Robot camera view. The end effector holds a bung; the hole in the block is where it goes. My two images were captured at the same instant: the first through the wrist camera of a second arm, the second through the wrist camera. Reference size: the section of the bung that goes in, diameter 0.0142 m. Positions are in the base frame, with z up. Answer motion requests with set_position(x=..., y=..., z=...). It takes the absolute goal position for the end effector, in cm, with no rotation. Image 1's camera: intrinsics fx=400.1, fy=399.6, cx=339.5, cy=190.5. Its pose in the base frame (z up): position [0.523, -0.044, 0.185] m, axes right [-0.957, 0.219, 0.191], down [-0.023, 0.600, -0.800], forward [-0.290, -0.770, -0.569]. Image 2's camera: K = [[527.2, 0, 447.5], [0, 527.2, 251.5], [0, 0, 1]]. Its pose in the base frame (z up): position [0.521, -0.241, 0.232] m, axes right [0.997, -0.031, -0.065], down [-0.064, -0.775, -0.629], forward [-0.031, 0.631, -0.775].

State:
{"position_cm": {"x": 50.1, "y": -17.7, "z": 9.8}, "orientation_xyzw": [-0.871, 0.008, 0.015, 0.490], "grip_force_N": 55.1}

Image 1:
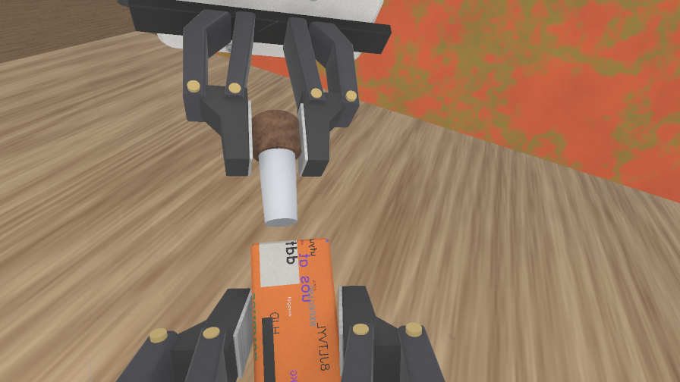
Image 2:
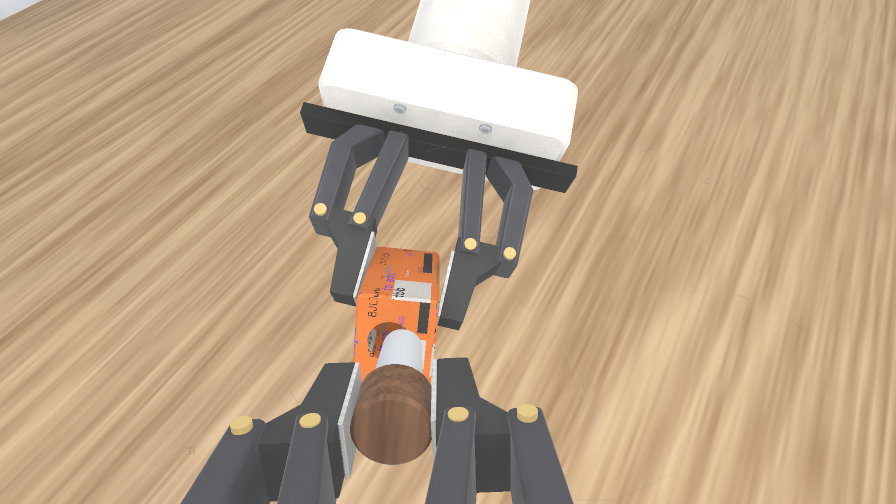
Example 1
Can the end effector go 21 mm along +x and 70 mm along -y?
set_position(x=52.2, y=-24.7, z=9.8)
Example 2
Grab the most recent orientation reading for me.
[-0.871, 0.008, 0.015, 0.490]
